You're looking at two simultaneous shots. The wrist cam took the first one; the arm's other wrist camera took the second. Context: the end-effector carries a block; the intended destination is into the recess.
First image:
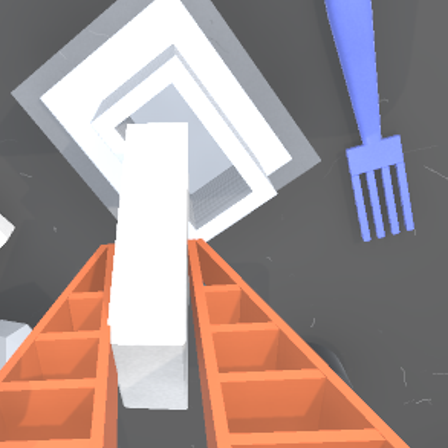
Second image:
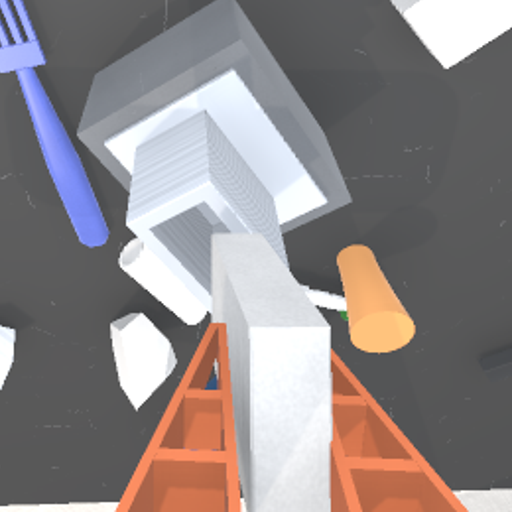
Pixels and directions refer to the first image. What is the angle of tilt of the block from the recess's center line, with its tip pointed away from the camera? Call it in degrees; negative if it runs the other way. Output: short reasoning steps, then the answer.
Tip at (160, 169)
50 mm back along its center line: (151, 370)
If it were straight, that would be at (160, 260)
The difference has a component of 130.3 px away from the camera
At about 5.14 px/mm, that's 130.3 / 5.14 = 25.4 mm
Its back end leans asin(25.4 / 50) = 31° that way, so its tip points toward the camera
So: -31
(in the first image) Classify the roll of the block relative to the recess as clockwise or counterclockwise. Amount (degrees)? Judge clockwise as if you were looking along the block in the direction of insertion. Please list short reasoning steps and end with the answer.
Across its tip, its midline runs from (135, 169) to (186, 168)
Matched to the recess, that would run from (140, 179) to (181, 158)
So it's rolled about 35° clockwise
So: clockwise, 35°
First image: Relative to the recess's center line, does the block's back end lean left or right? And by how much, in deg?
left, 4°
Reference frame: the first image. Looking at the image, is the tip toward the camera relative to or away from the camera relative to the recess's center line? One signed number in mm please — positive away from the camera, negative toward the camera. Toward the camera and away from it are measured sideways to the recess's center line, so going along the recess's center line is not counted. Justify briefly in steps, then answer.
The first image: tip at (160, 169), recess at (184, 160)
The second image: tip at (236, 292), recess at (211, 254)
Let g be the gap along the axis, d the offset away from the first image's camera, and s the offset to the right in the first image
s ≈ -5.9 mm
In the first image it looks 1.3 mm out along the axis: 0.27 g + 0.96 d + 0.07 s = 1.3
In the second image it looks 9.2 mm out along the axis: 0.75 g - 0.66 d - 0.04 s = 9.2
Solving: g = 10.8 mm, d = -1.3 mm
So: -1.3
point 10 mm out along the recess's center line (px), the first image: (186, 171)
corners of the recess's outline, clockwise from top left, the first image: (114, 127), (171, 82), (253, 191), (196, 230)
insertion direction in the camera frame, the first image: [0.08, -0.39, 0.92]
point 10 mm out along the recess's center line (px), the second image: (213, 286)
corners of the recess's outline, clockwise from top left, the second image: (148, 228), (204, 200), (271, 279), (217, 302)
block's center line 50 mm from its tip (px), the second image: (289, 421)
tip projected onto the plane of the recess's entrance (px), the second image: (233, 258)
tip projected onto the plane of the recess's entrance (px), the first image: (160, 156)
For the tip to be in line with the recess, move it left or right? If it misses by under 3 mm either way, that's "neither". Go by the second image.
left
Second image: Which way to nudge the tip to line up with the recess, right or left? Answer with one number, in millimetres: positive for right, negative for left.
-5.8
